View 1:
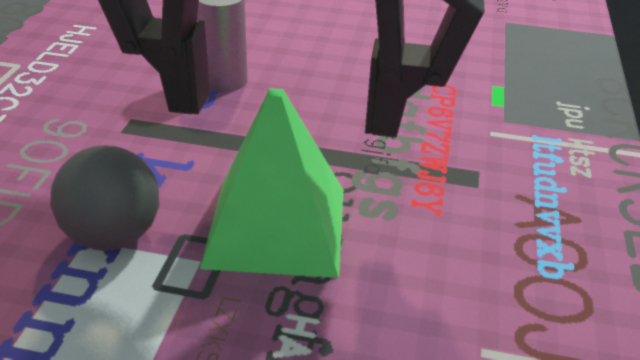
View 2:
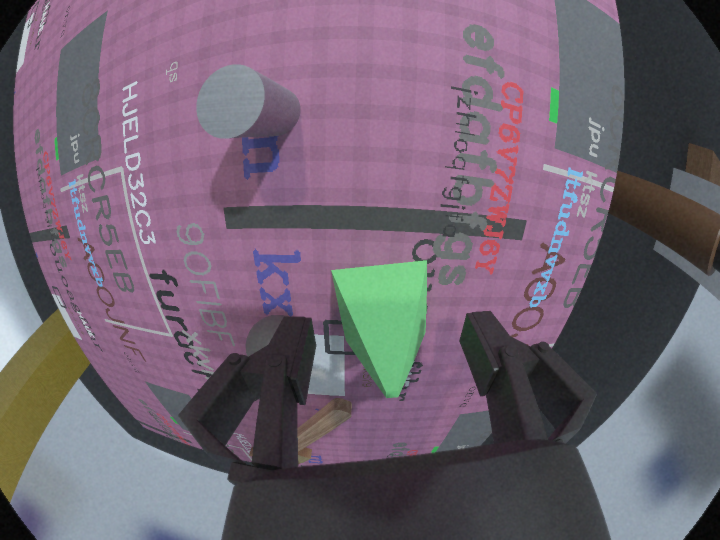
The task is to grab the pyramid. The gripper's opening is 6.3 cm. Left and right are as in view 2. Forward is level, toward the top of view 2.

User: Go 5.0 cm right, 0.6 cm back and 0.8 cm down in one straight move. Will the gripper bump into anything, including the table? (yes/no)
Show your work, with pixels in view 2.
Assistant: Path of the gripper's tip: (390, 331) to (488, 324)
Height above the table: 4.3 cm to 3.5 cm
After 2.1 cm, a finger hits the pyramid at (363, 340).
Answer: yes
